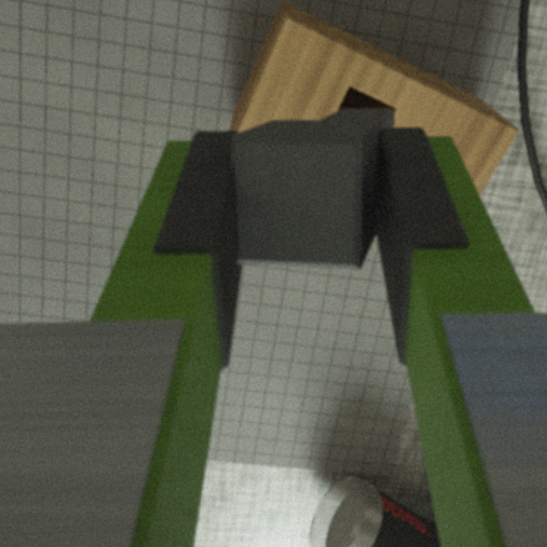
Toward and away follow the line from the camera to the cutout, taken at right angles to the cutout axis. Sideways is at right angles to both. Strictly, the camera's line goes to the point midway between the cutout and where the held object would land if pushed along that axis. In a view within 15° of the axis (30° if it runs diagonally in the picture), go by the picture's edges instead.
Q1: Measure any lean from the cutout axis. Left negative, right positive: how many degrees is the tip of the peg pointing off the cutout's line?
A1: 9.1°
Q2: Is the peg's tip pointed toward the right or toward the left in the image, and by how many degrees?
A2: Toward the right, 9.1°
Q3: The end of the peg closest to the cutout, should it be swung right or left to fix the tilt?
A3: It should be swung left.
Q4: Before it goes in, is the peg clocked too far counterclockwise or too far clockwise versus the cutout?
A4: counterclockwise
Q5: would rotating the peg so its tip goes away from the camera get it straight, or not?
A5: no
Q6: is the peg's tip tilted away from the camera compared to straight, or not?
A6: yes
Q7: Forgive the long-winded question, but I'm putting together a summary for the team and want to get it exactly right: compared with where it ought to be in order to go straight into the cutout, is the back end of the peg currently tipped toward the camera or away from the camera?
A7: Toward
